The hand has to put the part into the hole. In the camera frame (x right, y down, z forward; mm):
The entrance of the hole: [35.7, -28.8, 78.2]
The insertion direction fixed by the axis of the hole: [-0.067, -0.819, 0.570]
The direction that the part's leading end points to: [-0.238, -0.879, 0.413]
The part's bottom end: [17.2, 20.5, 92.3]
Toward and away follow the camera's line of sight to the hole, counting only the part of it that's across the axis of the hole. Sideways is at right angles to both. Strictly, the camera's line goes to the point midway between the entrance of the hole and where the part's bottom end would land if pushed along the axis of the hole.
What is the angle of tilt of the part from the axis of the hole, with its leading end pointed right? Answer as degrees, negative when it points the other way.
-5

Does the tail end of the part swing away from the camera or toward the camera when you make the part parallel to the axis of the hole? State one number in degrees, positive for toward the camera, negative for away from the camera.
13

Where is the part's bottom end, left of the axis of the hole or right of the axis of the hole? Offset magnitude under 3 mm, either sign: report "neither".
left

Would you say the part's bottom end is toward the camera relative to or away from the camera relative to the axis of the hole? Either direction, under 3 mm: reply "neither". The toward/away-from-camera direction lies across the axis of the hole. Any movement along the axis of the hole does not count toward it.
away
